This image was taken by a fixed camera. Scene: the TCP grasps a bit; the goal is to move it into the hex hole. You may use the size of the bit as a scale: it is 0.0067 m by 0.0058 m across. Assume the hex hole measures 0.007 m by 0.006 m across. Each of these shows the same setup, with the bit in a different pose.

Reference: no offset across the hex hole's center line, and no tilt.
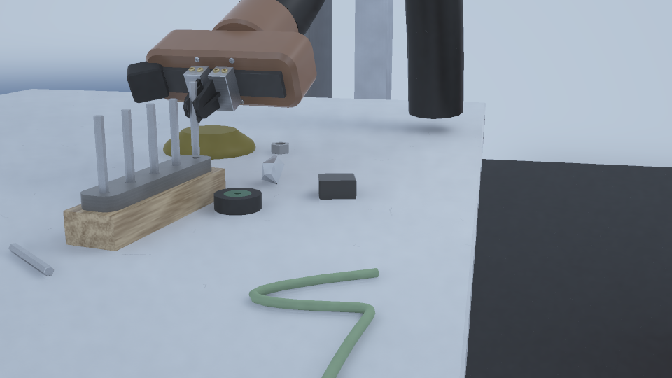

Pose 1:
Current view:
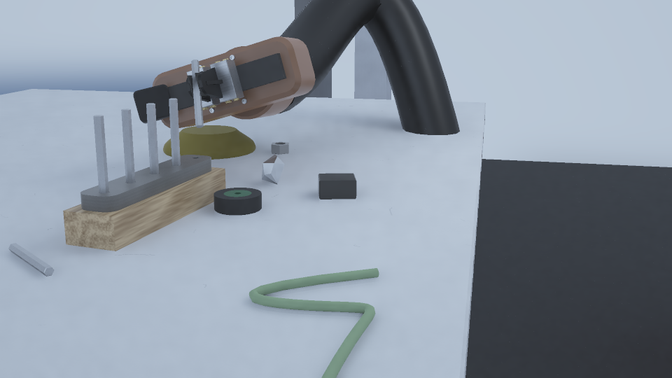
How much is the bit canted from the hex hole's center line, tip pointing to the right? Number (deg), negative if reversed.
1
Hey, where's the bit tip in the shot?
(199, 126)
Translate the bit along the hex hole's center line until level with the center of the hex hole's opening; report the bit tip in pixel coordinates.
(200, 157)
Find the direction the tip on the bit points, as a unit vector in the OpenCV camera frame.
[0.12, 0.94, -0.31]

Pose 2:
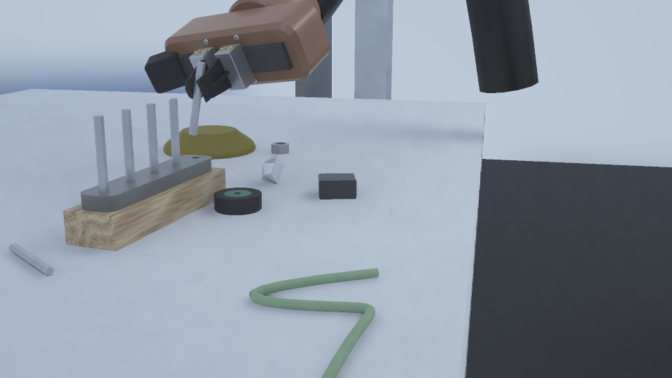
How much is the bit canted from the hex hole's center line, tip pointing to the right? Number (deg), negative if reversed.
-9
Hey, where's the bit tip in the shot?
(192, 134)
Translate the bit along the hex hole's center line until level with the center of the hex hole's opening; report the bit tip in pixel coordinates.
(193, 158)
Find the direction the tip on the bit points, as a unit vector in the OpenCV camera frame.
[-0.17, 0.94, 0.30]

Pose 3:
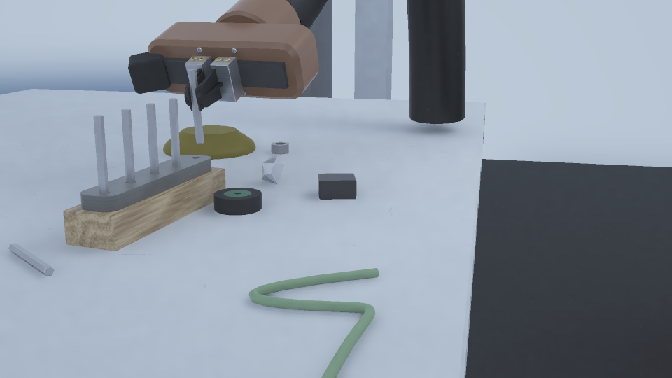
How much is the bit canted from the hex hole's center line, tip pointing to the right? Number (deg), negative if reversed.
4
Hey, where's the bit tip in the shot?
(200, 142)
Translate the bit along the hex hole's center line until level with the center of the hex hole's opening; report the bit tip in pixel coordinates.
(201, 157)
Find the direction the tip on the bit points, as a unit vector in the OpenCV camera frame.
[0.06, 0.96, 0.27]

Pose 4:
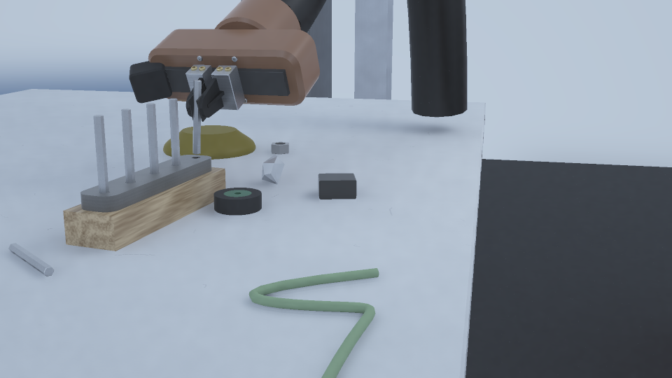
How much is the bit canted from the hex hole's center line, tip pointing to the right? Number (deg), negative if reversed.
-3
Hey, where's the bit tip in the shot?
(196, 153)
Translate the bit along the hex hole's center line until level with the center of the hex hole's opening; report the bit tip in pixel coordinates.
(196, 158)
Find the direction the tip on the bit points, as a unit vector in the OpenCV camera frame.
[-0.06, 0.96, 0.26]
